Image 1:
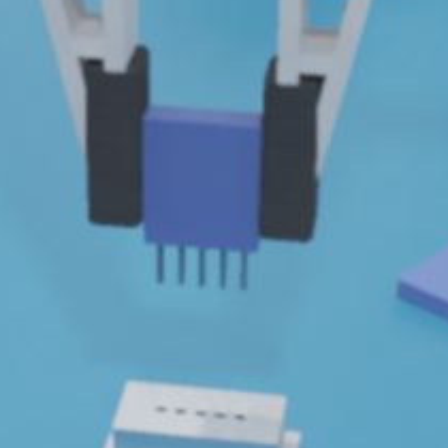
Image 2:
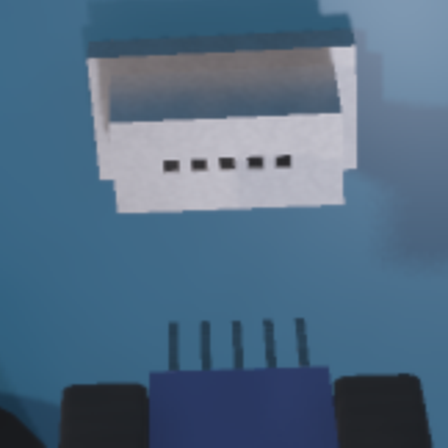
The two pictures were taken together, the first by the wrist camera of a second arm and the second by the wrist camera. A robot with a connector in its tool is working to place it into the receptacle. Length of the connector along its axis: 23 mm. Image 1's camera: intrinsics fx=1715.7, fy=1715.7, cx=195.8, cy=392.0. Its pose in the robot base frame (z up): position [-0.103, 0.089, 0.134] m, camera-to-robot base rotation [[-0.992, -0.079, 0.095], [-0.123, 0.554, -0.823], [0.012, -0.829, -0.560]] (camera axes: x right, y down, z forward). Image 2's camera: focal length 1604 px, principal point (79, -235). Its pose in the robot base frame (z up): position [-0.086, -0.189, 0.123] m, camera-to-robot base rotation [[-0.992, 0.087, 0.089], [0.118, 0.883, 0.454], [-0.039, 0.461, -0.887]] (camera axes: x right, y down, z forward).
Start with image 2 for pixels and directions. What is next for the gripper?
It's lined up and straight, so guide it straight in.
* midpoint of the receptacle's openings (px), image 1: (200, 412)
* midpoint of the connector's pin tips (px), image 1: (202, 285)
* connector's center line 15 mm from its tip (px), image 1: (203, 174)
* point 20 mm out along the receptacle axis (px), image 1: (202, 276)
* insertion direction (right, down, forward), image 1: [-0.01, 0.83, 0.56]
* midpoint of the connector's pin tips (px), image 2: (236, 323)
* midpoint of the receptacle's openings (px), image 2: (227, 164)
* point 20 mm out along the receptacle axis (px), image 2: (238, 334)
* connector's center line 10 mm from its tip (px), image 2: (242, 426)
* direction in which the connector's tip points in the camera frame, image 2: [0.04, -0.46, 0.89]
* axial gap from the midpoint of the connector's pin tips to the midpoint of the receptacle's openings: 19 mm
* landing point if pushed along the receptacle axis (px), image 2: (226, 164)
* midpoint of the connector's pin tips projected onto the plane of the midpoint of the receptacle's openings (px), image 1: (199, 412)
